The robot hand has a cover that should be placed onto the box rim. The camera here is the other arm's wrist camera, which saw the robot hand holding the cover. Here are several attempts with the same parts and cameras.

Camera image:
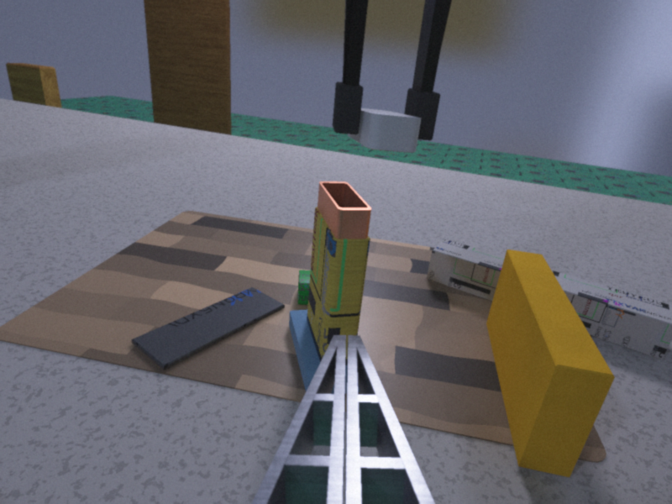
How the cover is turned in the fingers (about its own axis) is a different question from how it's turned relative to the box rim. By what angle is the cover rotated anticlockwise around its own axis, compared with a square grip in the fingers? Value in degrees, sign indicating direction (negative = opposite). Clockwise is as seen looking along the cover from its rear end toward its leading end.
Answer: 5
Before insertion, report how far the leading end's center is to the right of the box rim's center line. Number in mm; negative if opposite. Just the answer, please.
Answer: 12.5
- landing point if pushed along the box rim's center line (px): [370, 206]

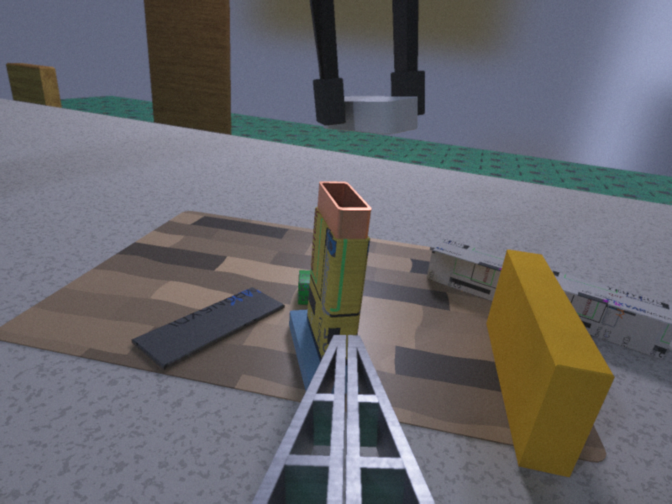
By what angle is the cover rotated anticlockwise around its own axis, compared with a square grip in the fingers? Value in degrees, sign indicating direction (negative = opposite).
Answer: 23
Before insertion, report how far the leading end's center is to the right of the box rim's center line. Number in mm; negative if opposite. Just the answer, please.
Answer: 7.6
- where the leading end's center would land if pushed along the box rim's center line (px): [359, 195]

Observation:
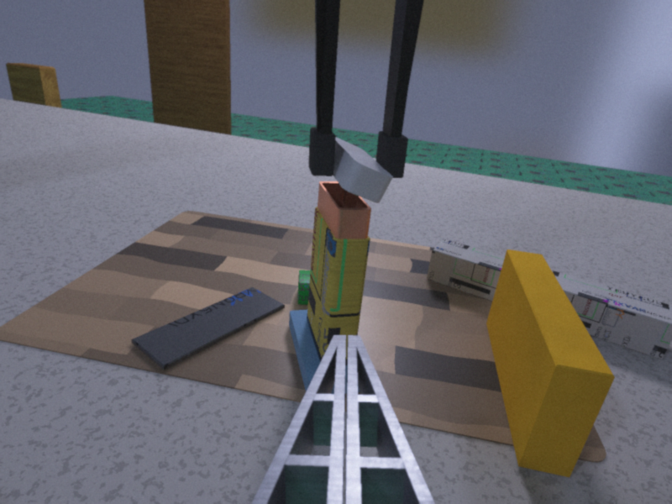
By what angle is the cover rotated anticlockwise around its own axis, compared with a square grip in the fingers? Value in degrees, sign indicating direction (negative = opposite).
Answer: 6
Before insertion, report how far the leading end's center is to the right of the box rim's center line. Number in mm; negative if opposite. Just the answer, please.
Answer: 1.5
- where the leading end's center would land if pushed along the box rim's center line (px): [346, 196]

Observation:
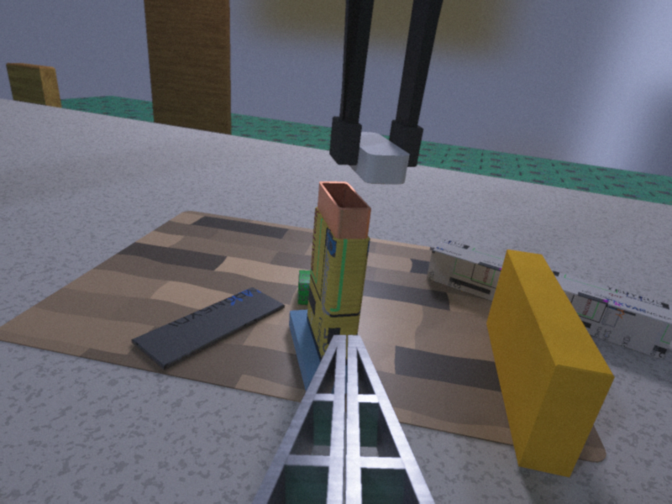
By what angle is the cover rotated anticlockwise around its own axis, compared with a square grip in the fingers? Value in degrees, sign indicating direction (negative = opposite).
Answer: 0
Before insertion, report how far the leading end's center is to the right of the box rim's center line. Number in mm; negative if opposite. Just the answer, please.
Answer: 11.0
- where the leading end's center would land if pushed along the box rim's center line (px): [367, 194]

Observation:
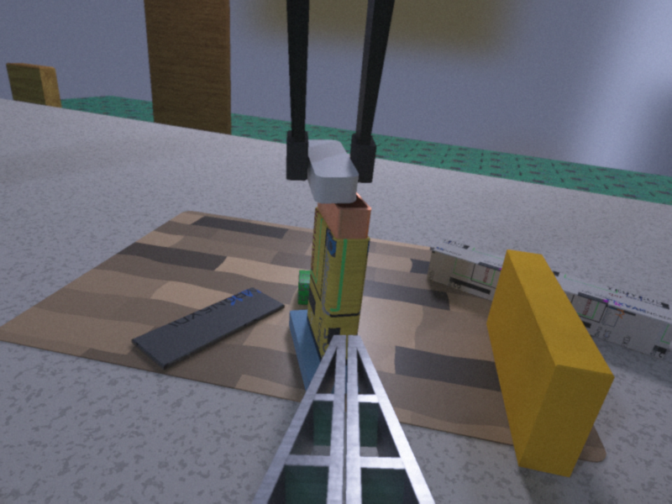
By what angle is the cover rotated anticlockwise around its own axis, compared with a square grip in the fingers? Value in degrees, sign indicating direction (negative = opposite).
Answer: 6
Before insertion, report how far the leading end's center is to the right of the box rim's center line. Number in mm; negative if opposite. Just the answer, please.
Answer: -7.9
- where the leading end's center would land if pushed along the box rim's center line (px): [326, 190]

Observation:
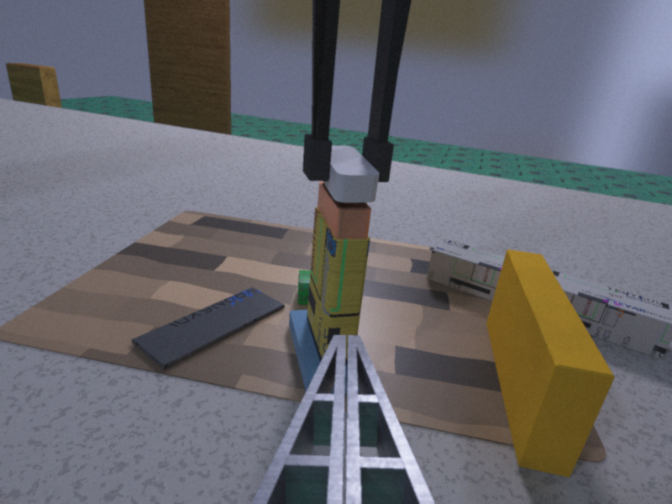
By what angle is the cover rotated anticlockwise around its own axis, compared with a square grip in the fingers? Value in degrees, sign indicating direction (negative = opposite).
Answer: 0
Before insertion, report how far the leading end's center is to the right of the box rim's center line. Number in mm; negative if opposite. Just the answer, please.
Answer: -0.4
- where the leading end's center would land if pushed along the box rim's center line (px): [342, 192]
